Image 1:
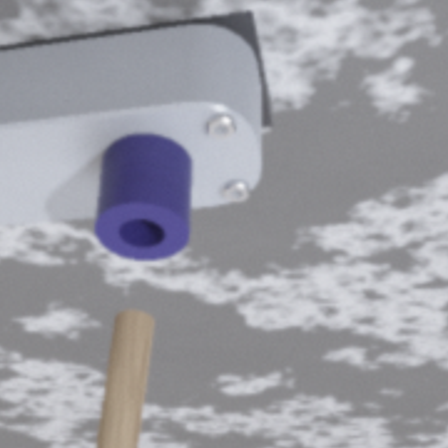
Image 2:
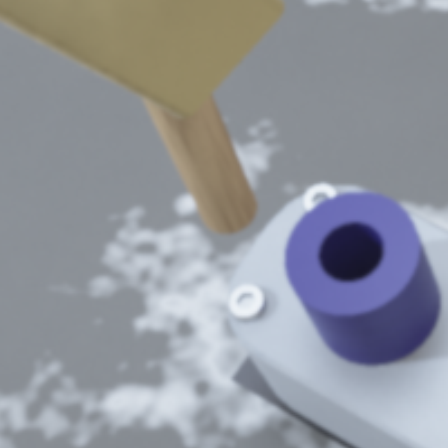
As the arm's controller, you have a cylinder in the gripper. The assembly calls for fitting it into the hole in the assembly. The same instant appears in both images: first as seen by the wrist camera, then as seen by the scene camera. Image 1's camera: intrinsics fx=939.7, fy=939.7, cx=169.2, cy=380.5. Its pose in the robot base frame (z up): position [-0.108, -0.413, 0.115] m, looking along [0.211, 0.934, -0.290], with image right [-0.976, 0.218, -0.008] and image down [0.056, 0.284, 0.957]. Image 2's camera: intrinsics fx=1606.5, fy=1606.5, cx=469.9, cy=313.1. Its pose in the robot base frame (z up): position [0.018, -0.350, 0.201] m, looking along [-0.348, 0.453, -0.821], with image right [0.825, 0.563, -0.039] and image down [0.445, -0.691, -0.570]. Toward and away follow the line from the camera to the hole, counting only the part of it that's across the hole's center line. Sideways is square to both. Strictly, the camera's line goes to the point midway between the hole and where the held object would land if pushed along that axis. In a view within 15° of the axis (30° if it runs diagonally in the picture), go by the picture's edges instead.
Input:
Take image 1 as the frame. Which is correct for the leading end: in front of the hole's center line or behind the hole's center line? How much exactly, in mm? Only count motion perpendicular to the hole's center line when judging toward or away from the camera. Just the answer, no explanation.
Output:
10.5 mm in front
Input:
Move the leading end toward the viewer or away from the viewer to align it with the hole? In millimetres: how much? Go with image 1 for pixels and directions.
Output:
10.5 mm away
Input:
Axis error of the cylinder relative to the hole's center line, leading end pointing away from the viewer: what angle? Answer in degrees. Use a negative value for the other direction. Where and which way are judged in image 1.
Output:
-3
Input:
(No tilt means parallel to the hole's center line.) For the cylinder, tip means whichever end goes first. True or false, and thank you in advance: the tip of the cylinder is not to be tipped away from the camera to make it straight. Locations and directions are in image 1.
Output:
False
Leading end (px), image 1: [134, 319]
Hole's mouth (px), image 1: [141, 233]
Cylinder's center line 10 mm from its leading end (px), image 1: [126, 375]
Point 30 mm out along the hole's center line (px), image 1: [130, 377]
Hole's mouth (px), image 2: [351, 251]
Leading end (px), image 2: [229, 208]
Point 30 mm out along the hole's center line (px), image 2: [291, 127]
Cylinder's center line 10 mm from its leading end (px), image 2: [208, 163]
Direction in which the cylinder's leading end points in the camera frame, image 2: [0.08, 0.42, 0.91]
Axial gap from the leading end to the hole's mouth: 25.1 mm
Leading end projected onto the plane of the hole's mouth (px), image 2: [286, 304]
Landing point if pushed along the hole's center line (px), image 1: [144, 196]
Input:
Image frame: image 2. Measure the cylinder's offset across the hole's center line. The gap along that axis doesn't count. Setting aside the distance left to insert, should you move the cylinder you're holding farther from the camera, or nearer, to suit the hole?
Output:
Farther
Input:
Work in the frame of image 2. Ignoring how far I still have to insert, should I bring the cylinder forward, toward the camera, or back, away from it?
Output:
I should bring it back.
